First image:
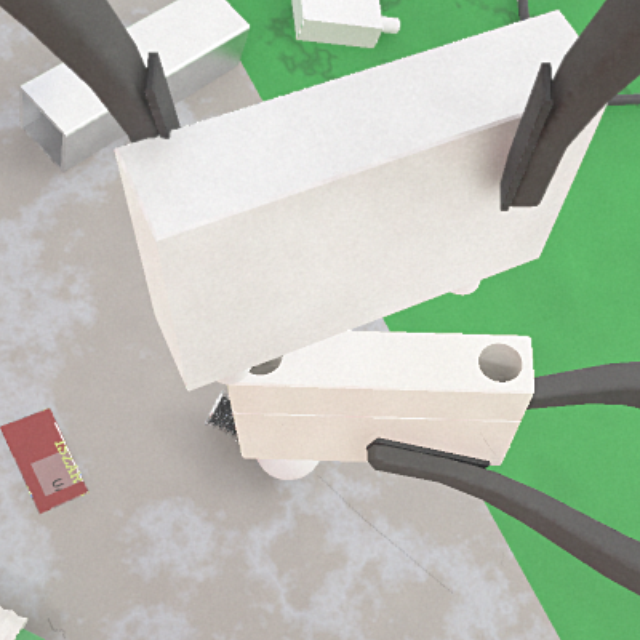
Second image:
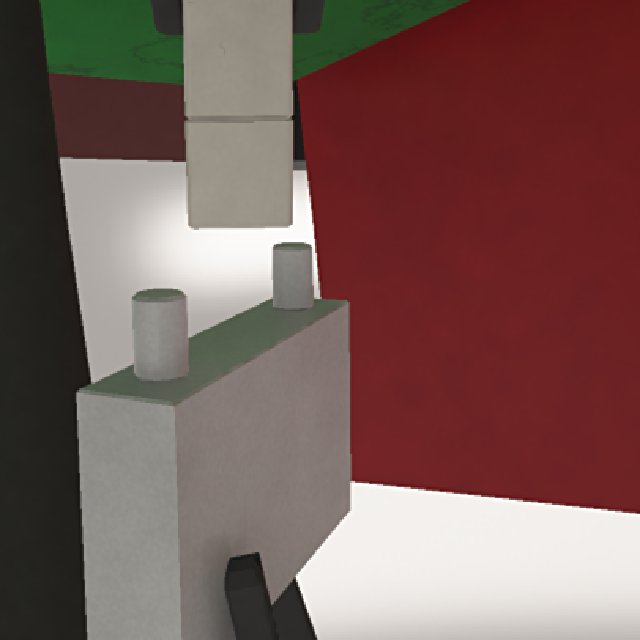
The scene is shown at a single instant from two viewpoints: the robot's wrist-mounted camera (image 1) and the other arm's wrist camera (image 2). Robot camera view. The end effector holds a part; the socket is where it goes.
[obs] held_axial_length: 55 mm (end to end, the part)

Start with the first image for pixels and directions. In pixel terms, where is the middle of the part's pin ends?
(348, 321)
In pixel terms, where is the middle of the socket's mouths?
(380, 359)
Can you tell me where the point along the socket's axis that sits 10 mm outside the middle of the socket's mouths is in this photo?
(383, 333)
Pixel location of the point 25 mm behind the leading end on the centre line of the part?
(357, 243)
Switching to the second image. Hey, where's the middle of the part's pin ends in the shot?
(235, 265)
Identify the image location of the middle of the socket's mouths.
(239, 195)
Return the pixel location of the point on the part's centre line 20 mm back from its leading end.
(237, 384)
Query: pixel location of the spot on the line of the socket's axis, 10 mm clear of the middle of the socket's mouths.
(240, 258)
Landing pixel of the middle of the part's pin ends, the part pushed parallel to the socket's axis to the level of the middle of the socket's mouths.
(234, 189)
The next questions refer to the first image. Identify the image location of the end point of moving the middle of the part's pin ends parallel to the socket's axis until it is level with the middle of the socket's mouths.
(346, 354)
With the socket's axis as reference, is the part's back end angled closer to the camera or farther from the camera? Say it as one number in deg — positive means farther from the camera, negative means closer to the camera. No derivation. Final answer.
0
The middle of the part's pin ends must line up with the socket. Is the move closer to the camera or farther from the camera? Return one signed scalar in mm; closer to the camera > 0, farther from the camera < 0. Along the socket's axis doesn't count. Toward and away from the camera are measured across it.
1
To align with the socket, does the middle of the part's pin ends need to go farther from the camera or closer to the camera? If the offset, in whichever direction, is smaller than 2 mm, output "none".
none
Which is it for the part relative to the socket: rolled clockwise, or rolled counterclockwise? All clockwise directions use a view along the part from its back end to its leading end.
counterclockwise
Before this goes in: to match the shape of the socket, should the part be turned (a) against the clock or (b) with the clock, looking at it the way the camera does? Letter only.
b
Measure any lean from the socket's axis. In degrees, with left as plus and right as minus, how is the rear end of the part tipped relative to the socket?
-2°
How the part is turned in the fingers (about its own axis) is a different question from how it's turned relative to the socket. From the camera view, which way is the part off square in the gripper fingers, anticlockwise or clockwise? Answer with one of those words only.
anticlockwise
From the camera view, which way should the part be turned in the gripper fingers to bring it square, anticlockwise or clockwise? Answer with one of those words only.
clockwise
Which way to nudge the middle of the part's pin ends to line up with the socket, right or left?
right
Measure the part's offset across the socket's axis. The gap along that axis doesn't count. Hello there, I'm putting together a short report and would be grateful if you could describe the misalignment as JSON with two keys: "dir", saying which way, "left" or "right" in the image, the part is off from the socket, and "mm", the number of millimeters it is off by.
{"dir": "left", "mm": 7}
